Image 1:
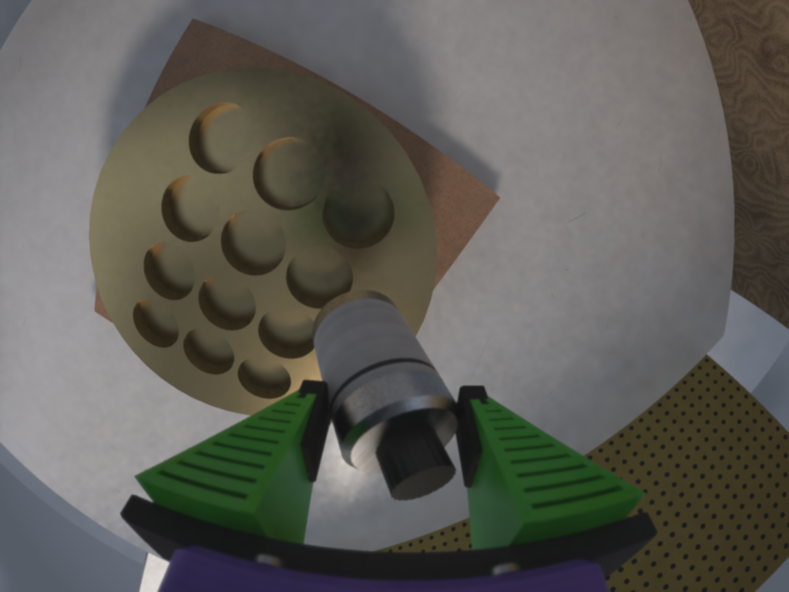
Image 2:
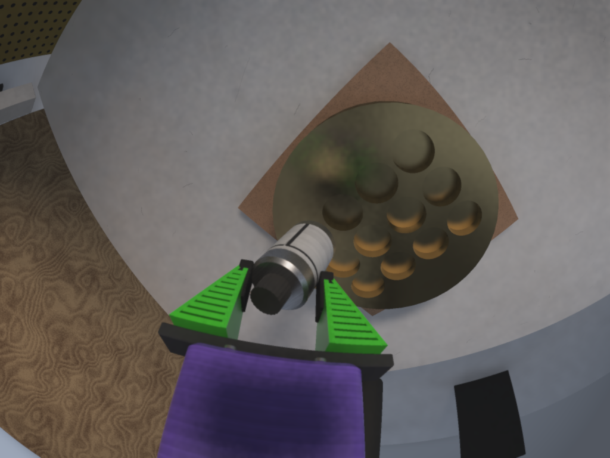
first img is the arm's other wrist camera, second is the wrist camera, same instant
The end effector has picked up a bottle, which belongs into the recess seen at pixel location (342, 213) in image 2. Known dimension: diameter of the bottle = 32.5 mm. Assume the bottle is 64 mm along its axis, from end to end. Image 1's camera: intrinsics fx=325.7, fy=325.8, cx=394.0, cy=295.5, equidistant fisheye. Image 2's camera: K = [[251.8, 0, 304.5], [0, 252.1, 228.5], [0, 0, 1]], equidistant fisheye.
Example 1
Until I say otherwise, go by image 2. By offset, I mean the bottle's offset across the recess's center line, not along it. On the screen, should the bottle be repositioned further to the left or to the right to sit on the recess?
It should be repositioned further to the right.

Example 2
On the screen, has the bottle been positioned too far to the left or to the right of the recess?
It has been positioned too far to the left.

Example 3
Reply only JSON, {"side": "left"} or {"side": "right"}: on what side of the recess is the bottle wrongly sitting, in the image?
{"side": "left"}

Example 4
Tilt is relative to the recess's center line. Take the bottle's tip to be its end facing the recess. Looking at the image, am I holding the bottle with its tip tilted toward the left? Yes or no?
No

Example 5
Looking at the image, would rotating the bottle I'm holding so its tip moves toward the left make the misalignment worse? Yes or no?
No

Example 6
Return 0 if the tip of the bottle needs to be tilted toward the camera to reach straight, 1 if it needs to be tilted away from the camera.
0
